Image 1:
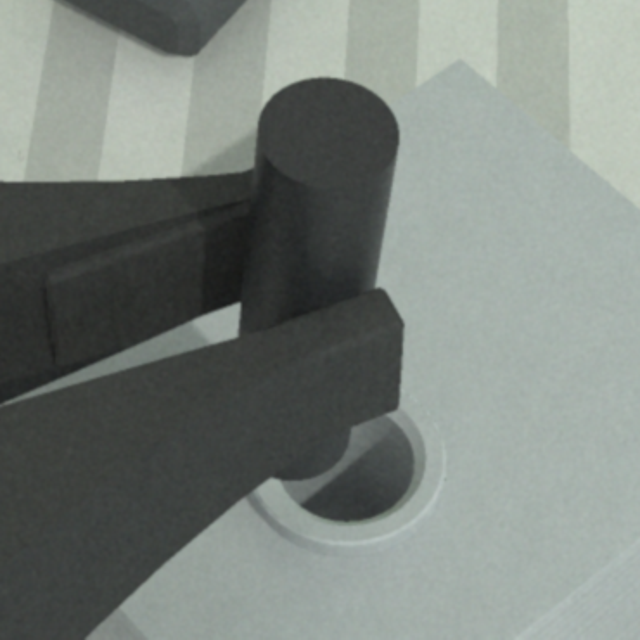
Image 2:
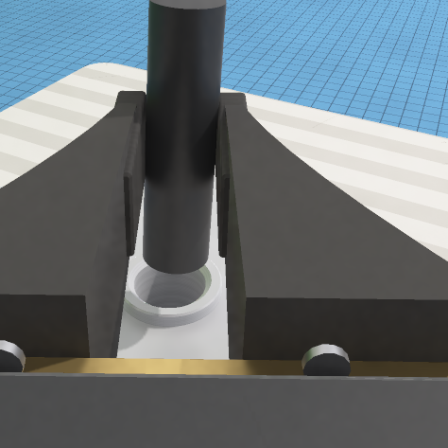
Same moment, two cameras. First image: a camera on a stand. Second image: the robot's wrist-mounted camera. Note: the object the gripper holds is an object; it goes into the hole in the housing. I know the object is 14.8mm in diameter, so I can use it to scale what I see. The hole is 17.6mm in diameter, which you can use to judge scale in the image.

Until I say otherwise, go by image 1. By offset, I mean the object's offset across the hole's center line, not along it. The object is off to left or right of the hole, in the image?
Left
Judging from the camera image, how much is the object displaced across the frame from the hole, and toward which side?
7.0 mm toward the left
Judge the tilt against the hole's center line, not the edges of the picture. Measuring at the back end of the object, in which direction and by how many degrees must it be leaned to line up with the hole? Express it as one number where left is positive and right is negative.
+4°
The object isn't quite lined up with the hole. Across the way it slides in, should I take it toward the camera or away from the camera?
away
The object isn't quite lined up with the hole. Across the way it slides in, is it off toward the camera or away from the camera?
toward
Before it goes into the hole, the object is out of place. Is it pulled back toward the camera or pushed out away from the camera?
Pulled back
